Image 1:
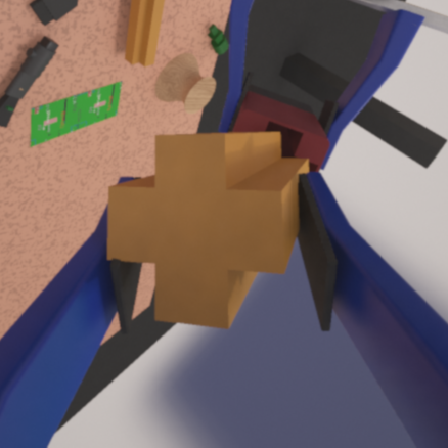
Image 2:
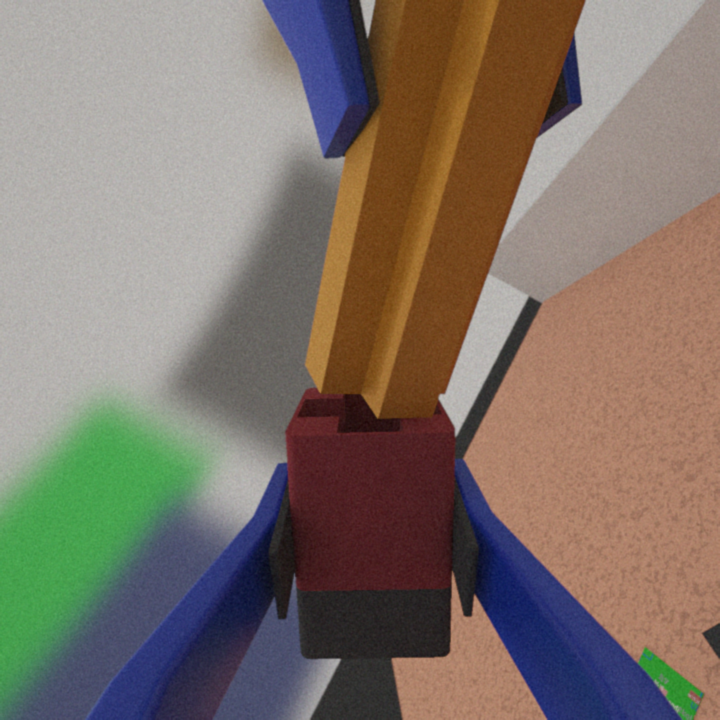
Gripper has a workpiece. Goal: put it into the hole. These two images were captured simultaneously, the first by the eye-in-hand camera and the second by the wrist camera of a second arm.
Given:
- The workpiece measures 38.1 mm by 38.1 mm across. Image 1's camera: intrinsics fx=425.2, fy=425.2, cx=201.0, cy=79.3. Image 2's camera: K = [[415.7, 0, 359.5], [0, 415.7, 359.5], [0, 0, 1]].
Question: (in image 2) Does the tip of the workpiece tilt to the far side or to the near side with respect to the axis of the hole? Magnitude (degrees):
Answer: 11.9° to the far side

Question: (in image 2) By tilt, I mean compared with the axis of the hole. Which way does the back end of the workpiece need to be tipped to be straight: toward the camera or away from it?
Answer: The back end needs to be tipped away from the camera.

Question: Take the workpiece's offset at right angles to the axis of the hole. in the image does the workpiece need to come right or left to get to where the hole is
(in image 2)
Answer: left

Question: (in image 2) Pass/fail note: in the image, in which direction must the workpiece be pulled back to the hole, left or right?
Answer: Left

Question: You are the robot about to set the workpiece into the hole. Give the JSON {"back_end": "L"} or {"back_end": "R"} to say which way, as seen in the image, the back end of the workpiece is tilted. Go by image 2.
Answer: {"back_end": "R"}

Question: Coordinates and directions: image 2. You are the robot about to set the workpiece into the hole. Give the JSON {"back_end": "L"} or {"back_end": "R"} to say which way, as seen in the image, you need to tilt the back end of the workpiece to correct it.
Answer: {"back_end": "L"}

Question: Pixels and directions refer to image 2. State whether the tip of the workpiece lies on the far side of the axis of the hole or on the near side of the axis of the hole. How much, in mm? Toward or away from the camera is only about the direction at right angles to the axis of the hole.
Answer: 3.3 mm to the far side

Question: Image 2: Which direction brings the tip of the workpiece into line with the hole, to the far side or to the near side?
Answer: Near side

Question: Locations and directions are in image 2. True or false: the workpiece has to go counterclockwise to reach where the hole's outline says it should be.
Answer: False.
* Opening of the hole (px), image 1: (270, 165)
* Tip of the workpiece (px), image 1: (263, 176)
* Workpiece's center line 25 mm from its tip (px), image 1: (253, 183)
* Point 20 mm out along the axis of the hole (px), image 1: (272, 183)
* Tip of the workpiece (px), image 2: (376, 379)
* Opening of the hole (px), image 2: (369, 406)
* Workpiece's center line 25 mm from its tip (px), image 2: (398, 296)
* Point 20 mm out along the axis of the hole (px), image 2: (367, 335)
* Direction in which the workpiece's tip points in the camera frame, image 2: [-0.22, 0.89, 0.40]
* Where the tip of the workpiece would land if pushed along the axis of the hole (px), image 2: (376, 402)
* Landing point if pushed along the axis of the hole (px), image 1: (263, 170)
